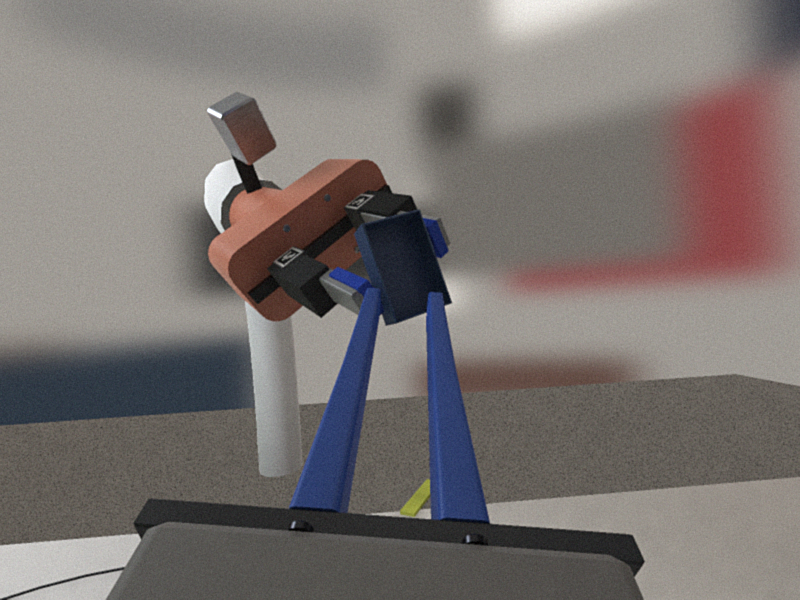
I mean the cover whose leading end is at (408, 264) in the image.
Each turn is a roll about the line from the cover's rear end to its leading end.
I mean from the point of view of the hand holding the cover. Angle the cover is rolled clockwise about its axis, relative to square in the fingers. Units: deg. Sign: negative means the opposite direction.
-23
